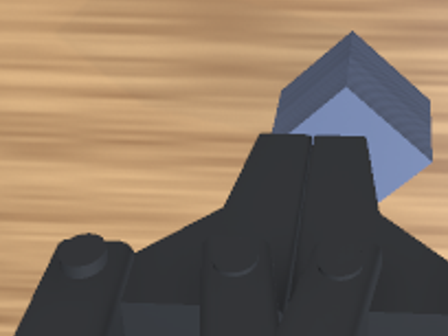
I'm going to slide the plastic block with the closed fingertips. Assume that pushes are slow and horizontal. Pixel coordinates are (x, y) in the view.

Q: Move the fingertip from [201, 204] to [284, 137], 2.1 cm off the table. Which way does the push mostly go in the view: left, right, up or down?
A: right

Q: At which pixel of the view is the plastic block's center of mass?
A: [352, 124]

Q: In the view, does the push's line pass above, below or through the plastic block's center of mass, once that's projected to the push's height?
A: Above it

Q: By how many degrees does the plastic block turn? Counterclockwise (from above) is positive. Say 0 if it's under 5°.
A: -35
